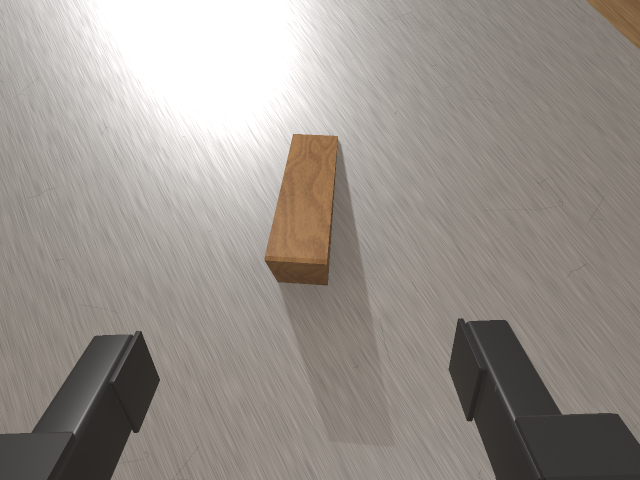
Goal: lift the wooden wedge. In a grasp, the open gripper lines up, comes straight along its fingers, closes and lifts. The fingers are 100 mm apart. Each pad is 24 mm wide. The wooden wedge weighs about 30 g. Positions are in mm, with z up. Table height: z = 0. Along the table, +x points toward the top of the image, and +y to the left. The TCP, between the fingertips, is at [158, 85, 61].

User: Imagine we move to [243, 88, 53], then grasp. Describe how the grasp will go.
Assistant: The fingers miss it, and close on air.

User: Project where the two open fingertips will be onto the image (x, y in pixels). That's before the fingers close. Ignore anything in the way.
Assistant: [177, 145] and [416, 134]

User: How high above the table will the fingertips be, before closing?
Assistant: 53 mm

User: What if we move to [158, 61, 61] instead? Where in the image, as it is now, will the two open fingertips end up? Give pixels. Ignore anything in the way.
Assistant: [221, 355] and [524, 344]

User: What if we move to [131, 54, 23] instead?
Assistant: [258, 429] and [509, 421]
